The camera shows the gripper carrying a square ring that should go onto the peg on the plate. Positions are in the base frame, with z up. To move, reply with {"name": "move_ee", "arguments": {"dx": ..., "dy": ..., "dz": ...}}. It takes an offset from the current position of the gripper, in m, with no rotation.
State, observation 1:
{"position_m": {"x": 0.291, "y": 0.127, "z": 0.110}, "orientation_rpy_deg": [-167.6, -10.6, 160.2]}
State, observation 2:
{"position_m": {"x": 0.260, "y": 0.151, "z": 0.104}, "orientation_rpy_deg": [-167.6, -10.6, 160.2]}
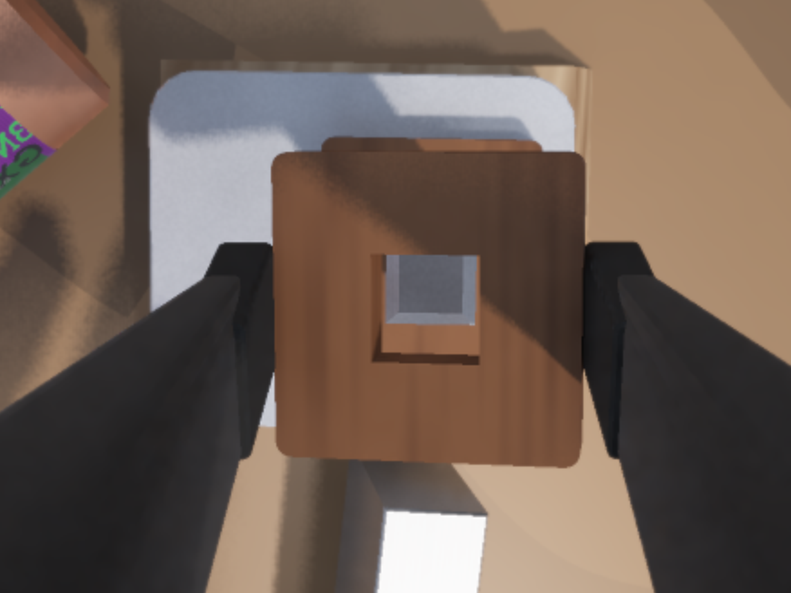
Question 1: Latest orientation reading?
[-167.6, -10.6, 160.2]
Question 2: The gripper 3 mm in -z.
{"name": "move_ee", "arguments": {"dx": 0.000, "dy": 0.000, "dz": -0.003}}
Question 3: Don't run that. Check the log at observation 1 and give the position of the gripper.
{"x": 0.291, "y": 0.127, "z": 0.110}
